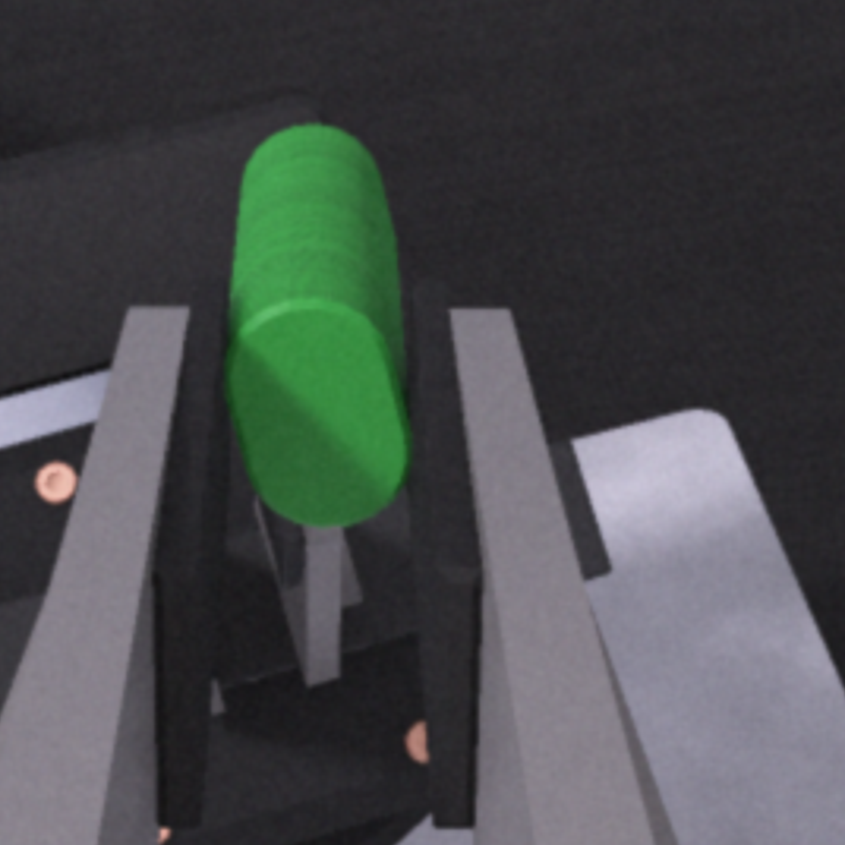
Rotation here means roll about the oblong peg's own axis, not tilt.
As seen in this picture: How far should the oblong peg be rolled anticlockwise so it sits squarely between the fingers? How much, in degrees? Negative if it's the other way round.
-14.0
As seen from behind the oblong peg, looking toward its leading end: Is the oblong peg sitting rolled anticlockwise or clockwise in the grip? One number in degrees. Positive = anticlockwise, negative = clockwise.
14.0
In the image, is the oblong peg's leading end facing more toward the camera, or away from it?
Away
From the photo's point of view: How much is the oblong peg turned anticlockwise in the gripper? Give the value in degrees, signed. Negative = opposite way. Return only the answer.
14.0
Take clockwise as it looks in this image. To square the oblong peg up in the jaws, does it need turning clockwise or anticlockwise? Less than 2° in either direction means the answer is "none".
Clockwise
